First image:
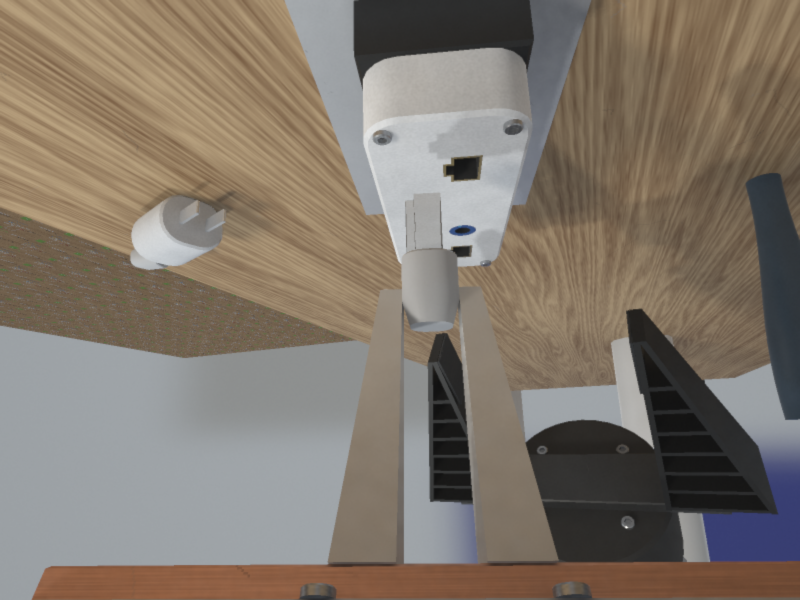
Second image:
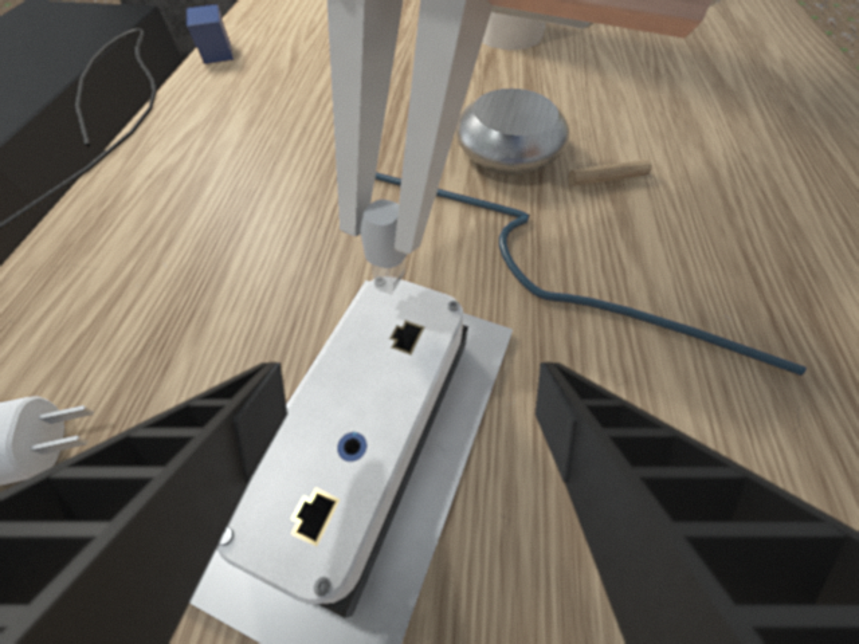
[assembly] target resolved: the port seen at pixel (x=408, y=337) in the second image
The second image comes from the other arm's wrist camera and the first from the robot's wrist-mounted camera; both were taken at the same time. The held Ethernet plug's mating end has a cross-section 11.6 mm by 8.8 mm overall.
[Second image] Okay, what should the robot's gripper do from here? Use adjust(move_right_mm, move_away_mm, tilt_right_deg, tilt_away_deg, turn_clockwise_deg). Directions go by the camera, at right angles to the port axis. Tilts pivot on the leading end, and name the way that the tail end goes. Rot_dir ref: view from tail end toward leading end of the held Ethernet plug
adjust(4.2, -15.3, 0, -1, -2)
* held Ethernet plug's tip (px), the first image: [427, 203]
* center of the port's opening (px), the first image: [466, 169]
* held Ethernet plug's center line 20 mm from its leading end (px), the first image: [429, 277]
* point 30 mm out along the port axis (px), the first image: [473, 269]
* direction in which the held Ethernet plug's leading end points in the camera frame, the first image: [-0.02, -0.96, 0.27]
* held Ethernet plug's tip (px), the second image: [390, 281]
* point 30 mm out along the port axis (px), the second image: [404, 288]
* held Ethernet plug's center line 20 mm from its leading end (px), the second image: [386, 241]
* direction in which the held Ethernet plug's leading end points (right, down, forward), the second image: [0.00, 0.56, 0.83]
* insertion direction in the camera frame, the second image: [0.00, 0.55, 0.84]
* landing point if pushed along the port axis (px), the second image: [393, 305]
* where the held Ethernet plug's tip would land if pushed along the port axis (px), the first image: [424, 150]
